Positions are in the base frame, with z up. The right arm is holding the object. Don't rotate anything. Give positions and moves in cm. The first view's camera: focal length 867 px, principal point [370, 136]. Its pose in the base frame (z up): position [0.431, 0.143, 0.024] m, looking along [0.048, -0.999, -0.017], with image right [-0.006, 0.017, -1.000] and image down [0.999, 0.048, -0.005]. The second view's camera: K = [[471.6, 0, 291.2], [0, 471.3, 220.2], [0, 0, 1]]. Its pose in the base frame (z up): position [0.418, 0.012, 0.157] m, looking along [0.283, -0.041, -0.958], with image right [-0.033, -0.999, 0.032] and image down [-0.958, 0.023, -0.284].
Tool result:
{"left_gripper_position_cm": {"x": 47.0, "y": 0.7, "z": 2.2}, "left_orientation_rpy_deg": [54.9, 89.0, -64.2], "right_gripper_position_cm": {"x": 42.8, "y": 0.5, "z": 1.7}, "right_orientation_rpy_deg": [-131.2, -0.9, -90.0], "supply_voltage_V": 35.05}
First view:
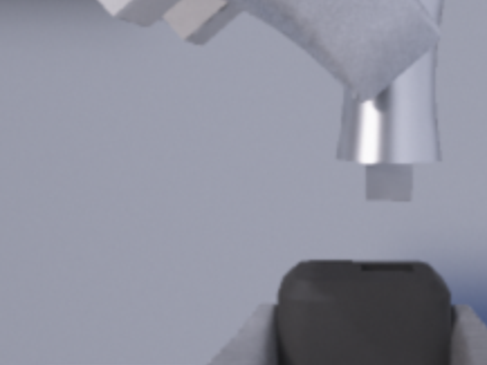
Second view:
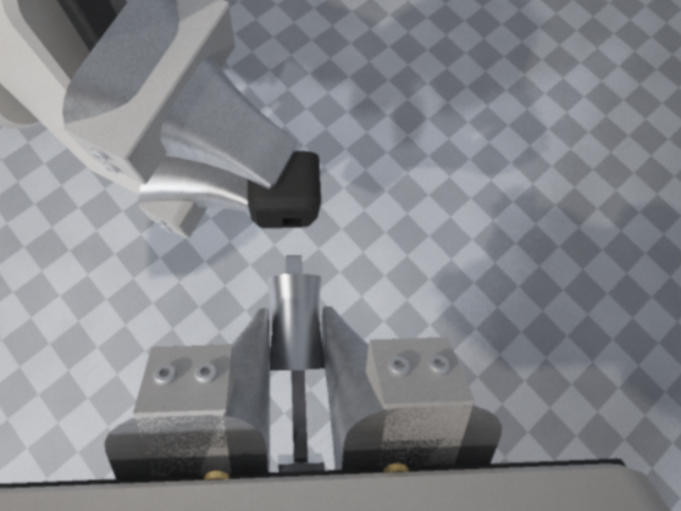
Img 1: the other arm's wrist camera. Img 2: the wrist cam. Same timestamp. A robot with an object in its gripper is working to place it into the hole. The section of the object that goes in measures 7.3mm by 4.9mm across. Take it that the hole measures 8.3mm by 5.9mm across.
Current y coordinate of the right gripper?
0.5 cm
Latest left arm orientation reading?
[54.9, 89.0, -64.2]
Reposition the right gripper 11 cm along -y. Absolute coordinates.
{"x": 42.8, "y": -10.5, "z": 1.7}
